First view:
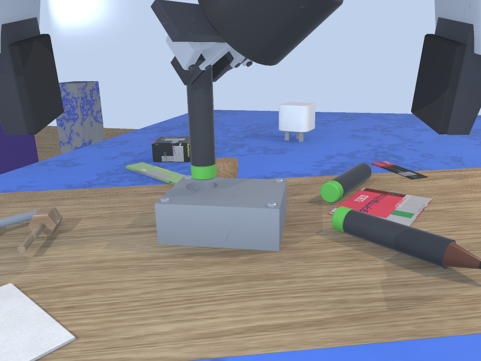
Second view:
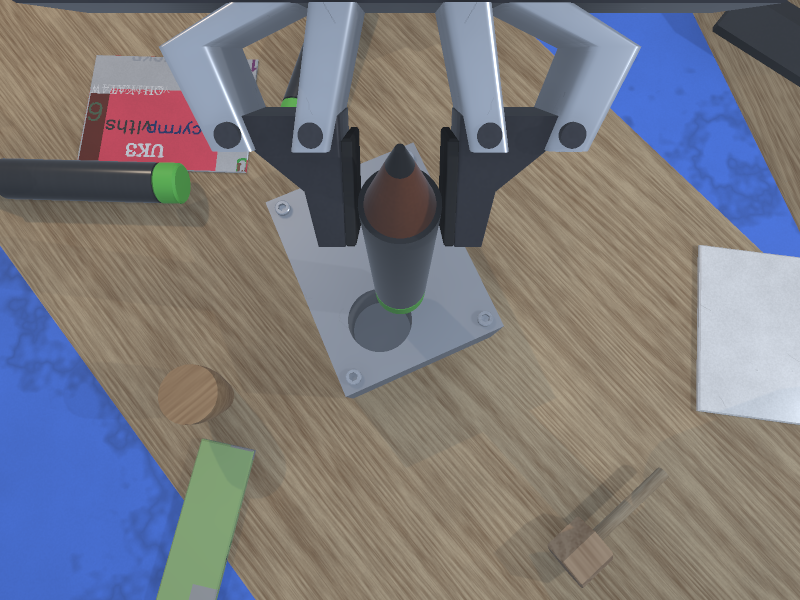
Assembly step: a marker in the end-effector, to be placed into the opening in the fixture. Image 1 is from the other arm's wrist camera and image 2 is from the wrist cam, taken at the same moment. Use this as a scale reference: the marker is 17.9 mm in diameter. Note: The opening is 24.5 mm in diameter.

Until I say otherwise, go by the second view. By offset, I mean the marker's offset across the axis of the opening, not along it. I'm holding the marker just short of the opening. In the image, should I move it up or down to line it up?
down
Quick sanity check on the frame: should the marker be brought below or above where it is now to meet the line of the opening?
Below
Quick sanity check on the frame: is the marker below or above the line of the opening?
Above
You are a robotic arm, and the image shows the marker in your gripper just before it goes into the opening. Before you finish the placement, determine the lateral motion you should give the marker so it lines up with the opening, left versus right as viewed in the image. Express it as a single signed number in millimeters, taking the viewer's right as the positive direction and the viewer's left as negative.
-8 mm
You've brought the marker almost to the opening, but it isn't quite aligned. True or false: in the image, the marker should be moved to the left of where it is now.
True
